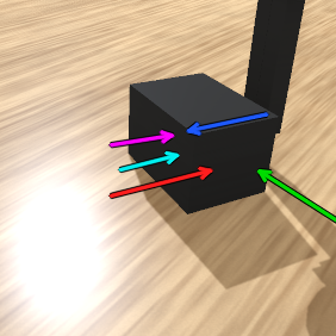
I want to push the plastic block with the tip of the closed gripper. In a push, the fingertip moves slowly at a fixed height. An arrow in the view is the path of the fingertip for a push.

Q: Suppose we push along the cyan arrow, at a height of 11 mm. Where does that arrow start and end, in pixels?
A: From (120, 169) to (176, 155)

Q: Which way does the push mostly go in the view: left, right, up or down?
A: right

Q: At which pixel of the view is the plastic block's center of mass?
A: (195, 137)

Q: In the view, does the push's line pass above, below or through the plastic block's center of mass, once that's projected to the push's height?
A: Through it

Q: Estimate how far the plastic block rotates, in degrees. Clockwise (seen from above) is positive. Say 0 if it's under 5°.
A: 0
